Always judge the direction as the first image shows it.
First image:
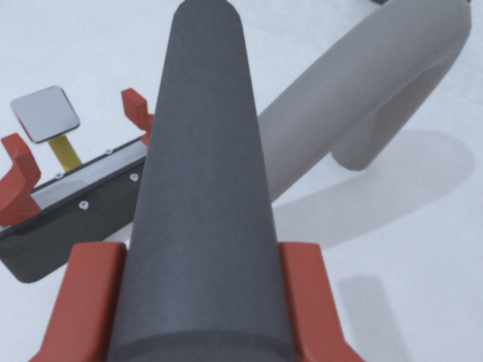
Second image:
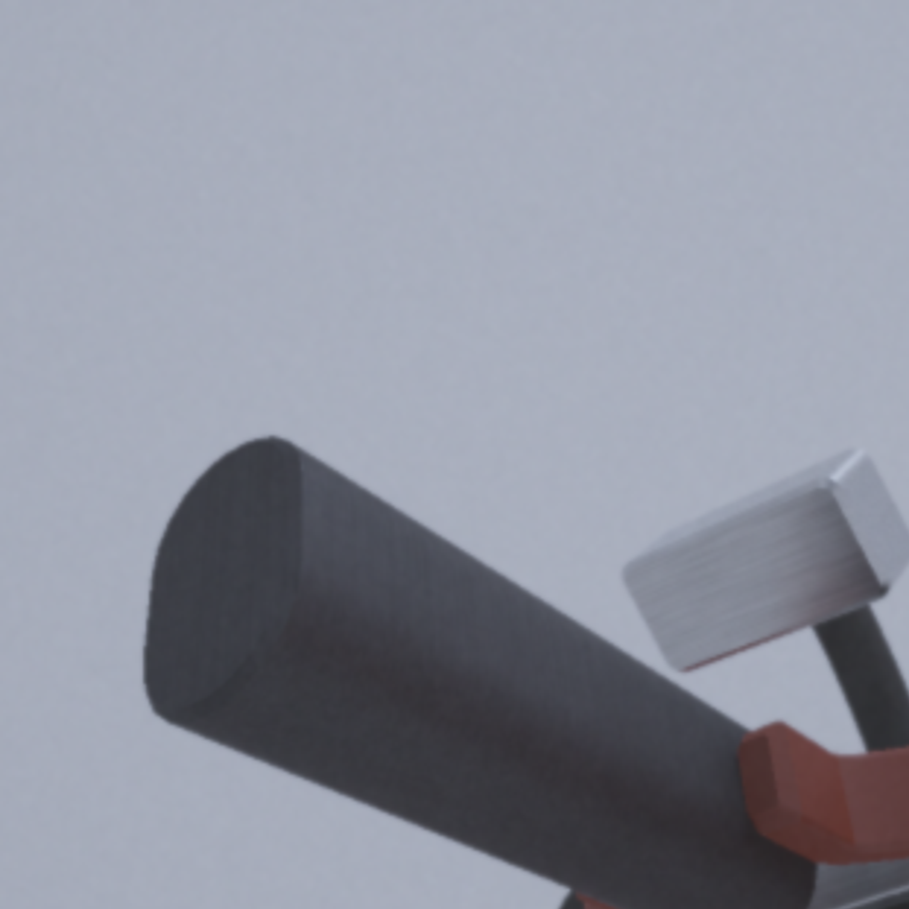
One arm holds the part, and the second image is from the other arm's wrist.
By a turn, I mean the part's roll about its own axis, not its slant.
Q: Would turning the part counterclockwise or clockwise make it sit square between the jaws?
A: Counterclockwise
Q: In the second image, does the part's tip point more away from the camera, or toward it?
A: Toward
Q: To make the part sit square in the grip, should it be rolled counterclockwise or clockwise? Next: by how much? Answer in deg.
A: 5.9° counterclockwise
